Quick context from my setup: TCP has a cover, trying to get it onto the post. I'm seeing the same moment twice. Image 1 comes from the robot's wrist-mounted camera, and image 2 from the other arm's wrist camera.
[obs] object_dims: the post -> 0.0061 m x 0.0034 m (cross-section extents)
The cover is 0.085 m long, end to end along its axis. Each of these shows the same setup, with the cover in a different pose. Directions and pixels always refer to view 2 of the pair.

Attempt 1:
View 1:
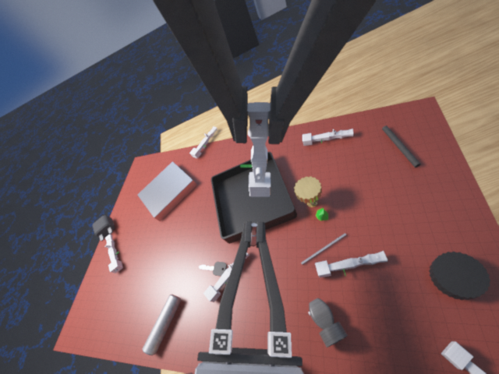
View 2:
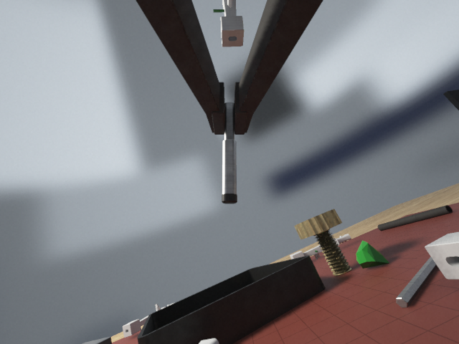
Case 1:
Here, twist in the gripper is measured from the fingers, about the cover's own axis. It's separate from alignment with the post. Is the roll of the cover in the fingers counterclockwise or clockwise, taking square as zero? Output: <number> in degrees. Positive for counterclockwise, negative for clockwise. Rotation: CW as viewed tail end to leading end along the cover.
0
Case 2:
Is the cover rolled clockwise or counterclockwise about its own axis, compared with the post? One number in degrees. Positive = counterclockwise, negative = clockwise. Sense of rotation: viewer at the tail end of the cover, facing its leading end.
0
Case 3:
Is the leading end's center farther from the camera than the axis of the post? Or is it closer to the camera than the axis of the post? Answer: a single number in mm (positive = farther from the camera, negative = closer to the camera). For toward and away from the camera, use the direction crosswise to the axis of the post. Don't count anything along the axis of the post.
4.7
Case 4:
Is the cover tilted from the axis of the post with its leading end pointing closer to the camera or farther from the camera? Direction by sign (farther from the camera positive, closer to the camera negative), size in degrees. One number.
0

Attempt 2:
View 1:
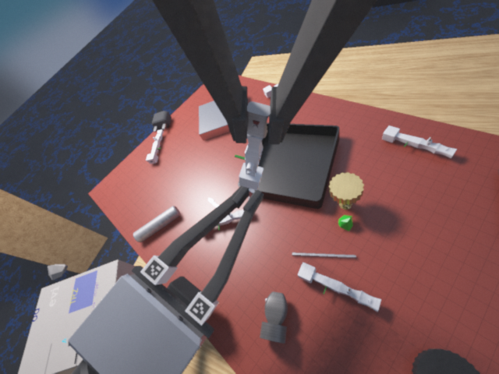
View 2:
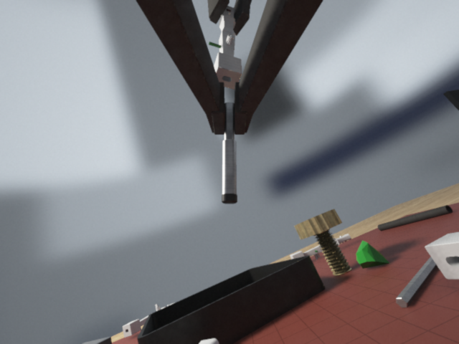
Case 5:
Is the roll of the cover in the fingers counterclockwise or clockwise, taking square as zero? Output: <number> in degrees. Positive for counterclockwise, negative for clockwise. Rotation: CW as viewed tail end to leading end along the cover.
-14
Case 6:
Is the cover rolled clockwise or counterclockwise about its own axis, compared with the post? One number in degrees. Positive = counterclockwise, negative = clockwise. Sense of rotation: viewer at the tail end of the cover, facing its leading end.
19
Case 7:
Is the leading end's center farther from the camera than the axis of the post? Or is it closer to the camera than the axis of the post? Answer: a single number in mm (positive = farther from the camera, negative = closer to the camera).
0.4
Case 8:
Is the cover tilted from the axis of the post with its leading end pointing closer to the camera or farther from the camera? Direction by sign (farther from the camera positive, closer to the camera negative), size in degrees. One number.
-7
